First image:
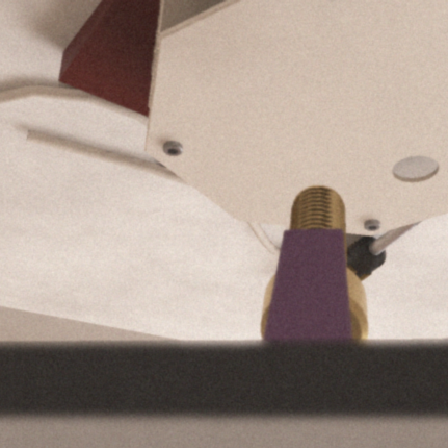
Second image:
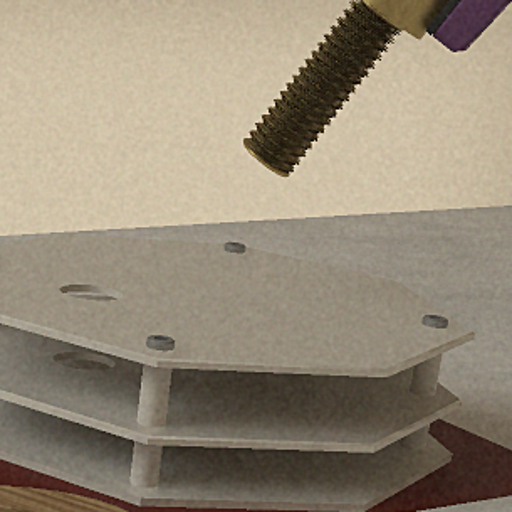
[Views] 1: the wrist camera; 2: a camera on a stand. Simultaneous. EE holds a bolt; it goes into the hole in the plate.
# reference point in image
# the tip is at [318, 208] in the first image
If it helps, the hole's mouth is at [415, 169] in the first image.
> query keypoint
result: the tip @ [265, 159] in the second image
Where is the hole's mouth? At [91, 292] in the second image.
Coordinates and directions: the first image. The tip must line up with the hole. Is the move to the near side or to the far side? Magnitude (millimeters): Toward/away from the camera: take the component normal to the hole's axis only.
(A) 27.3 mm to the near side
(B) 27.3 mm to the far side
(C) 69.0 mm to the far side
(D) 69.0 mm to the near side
B
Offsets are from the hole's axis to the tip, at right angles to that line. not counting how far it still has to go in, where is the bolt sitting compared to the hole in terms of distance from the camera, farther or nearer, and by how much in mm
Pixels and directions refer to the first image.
nearer, 27.3 mm
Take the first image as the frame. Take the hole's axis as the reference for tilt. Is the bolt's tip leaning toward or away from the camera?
It's leaning away from the camera.
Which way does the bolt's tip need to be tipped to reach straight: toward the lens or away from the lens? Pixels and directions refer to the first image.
Toward the lens, by 31°.
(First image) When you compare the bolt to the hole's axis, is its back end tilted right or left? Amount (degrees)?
0°
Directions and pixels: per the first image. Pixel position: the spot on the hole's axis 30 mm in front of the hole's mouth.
[426, 272]
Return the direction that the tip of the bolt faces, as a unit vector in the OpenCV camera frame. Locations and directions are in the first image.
[0.05, -0.52, 0.85]
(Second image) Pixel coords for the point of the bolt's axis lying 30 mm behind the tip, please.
[362, 34]
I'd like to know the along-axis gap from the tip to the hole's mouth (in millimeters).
26.1 mm
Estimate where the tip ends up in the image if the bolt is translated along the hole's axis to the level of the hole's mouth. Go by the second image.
[247, 288]
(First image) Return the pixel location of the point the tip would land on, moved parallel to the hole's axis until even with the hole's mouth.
[315, 112]
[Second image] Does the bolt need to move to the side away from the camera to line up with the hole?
No
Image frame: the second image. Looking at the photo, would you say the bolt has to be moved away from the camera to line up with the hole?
No
